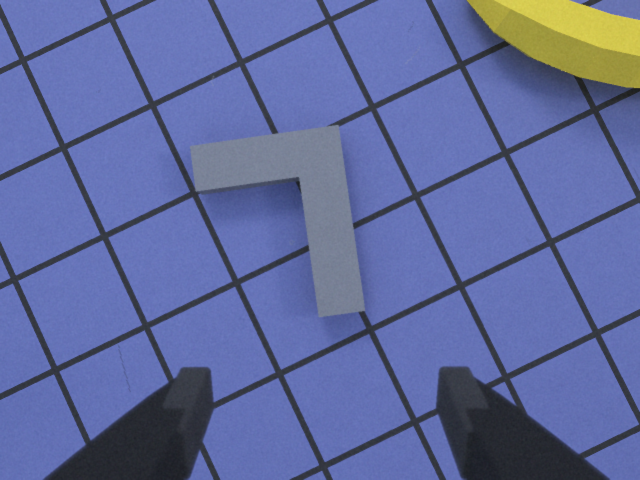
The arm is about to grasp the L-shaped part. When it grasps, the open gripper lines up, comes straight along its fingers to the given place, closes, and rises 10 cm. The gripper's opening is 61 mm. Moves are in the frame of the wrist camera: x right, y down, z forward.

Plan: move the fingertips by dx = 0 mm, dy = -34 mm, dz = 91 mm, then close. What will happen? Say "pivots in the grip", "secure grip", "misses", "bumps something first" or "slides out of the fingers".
secure grip
